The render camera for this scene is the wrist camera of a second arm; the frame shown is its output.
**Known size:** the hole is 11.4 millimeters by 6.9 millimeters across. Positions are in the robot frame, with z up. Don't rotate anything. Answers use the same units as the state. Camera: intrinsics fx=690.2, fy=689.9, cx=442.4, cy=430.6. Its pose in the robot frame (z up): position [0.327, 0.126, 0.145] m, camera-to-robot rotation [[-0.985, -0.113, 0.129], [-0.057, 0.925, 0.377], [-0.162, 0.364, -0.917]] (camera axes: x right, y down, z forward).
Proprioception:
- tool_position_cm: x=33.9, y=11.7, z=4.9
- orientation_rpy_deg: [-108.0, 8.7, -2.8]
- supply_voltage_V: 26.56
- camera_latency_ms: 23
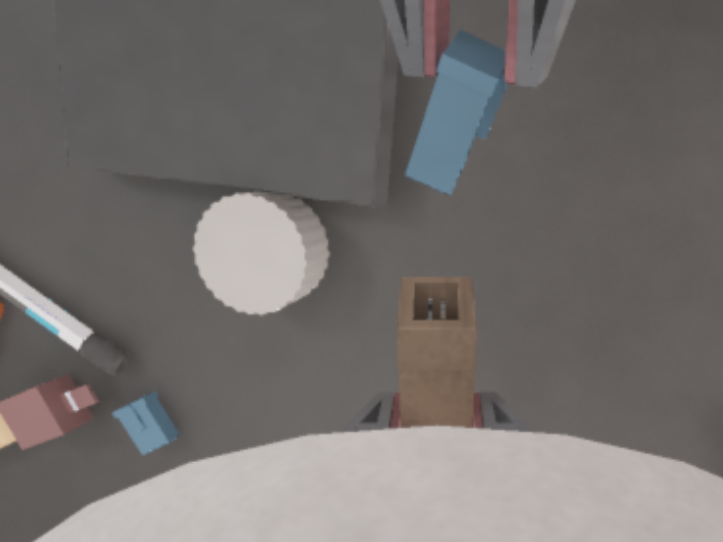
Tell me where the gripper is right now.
x=33.9, y=11.7, z=4.9
